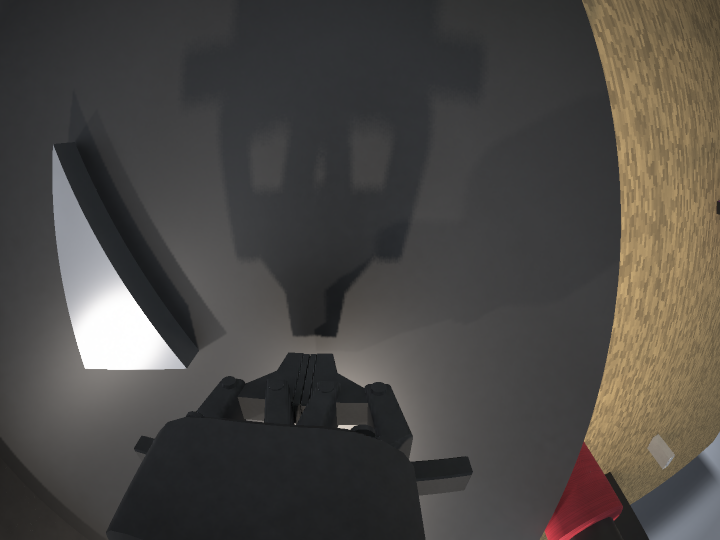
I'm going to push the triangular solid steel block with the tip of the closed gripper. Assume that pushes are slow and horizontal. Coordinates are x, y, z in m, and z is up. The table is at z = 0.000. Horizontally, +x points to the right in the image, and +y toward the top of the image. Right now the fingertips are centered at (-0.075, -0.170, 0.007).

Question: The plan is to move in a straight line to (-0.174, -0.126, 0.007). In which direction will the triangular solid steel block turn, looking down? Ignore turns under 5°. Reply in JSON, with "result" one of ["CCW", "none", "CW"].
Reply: {"result": "CCW"}
